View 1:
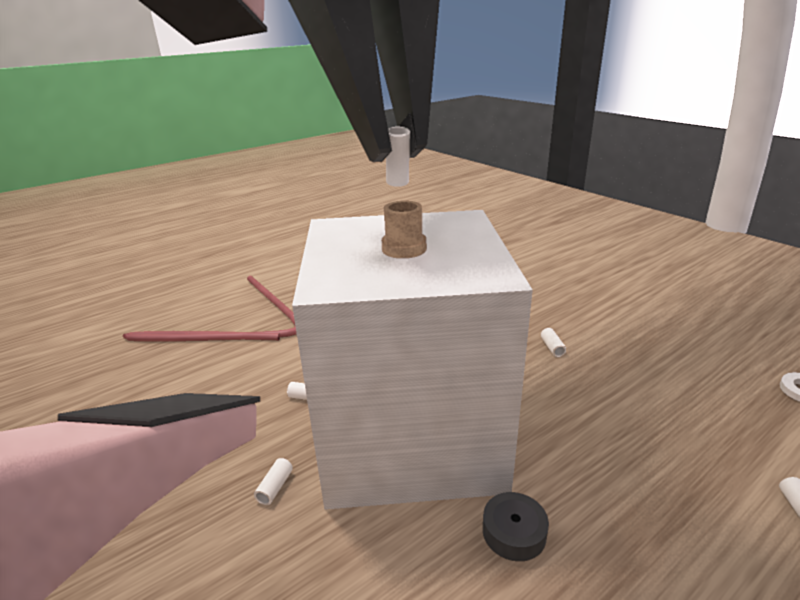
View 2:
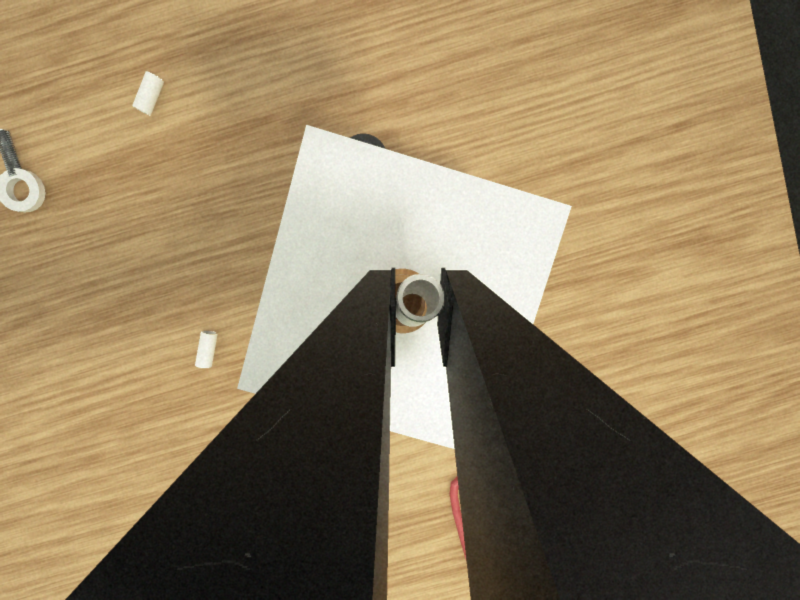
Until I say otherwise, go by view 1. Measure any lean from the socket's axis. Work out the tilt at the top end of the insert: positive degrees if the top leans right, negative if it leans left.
+2°
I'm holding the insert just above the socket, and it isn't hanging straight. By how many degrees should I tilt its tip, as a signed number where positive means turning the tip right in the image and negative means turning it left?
2°
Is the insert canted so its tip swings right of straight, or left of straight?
Left
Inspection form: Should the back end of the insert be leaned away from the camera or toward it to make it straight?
The back end should be leaned 11° away from the camera.
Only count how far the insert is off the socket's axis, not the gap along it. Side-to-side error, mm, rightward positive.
-2.1 mm
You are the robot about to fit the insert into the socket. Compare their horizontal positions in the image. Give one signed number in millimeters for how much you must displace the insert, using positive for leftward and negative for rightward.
-2.1 mm
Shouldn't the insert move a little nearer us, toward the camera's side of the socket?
No
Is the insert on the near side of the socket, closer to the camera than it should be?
Yes
